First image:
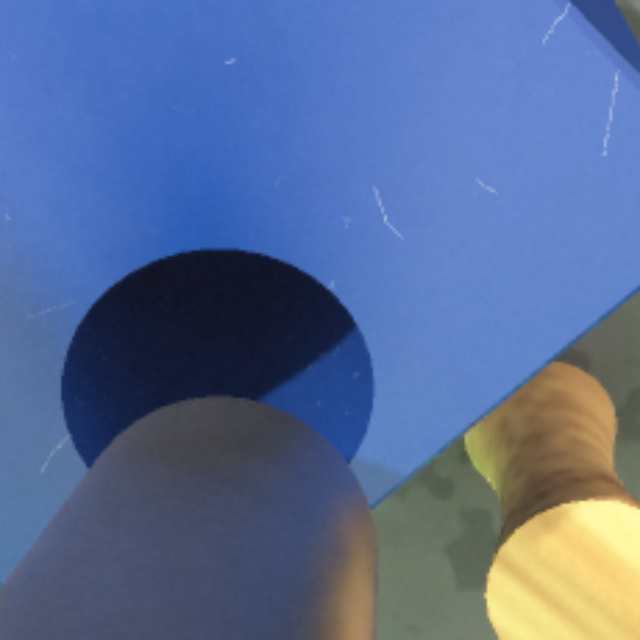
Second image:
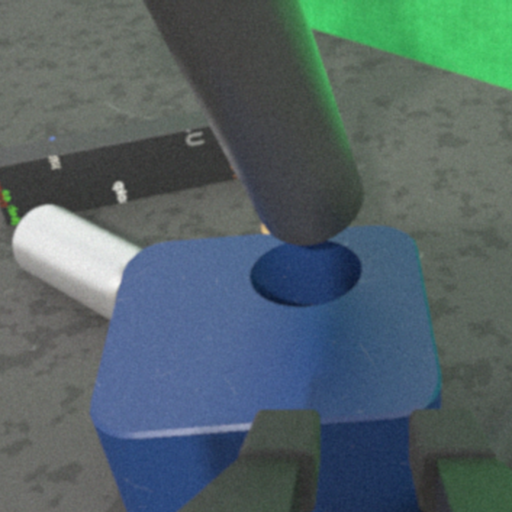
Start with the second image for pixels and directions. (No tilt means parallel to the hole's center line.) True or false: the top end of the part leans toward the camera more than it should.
True
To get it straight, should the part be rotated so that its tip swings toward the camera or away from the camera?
Toward the camera
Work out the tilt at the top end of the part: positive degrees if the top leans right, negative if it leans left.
-11°
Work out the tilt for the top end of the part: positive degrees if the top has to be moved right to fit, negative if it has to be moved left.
+11°
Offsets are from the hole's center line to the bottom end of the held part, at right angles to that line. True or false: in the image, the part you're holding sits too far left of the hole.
False
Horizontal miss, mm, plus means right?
3.8 mm
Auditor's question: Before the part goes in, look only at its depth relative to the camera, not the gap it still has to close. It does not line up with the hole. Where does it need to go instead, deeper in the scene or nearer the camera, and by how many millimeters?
Nearer the camera, 3.9 mm
